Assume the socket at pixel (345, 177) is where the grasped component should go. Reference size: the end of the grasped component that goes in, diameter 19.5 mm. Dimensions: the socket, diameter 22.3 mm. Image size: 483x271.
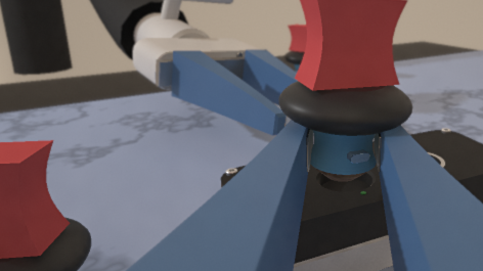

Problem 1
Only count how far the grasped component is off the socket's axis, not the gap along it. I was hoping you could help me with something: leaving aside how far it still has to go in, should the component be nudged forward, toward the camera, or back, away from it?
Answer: back
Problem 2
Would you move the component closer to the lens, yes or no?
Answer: No
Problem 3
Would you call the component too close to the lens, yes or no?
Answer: Yes
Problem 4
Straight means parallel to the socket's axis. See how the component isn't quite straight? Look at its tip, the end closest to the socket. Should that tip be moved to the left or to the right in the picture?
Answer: Right
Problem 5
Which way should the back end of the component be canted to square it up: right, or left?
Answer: It should be canted left.
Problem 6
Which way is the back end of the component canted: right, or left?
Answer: It's canted right.
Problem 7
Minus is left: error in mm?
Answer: -1.8 mm
